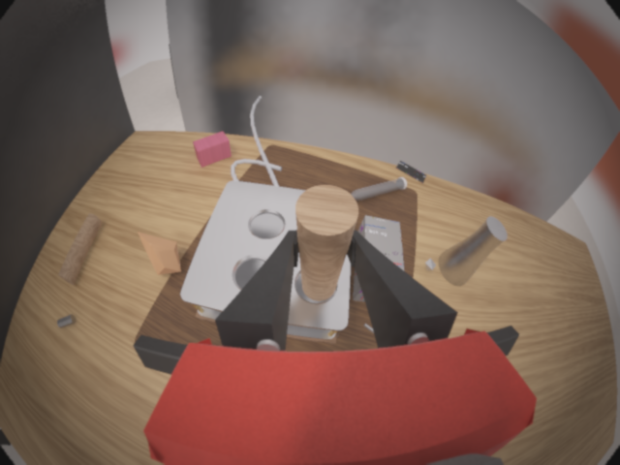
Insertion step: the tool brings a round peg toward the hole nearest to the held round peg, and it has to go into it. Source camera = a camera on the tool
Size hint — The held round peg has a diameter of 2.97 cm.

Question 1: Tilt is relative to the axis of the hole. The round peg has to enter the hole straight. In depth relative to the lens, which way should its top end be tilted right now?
Away from the lens
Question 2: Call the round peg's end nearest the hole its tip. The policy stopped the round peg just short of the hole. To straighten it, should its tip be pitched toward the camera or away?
Its tip should be pitched toward the camera.
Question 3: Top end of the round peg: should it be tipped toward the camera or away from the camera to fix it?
away
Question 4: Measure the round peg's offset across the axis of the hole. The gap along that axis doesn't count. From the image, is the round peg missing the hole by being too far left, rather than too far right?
No
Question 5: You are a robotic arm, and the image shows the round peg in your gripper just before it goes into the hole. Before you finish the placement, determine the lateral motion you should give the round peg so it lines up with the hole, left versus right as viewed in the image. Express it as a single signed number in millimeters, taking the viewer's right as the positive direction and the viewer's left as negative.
-2.8 mm
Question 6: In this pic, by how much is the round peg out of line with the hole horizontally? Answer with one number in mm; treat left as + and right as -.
-2.8 mm
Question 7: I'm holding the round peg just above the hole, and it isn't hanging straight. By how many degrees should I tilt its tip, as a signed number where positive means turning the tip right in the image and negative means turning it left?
-5°
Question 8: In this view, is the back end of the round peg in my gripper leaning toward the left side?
Yes
